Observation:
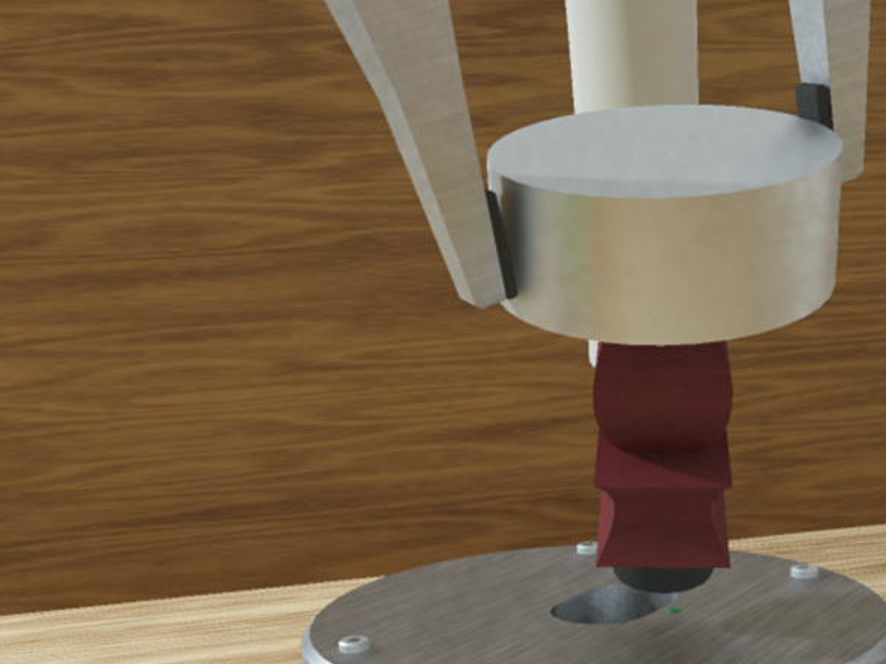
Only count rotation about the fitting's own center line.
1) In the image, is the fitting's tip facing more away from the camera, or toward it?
Away

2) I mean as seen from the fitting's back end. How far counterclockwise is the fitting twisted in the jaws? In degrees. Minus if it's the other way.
-31.3
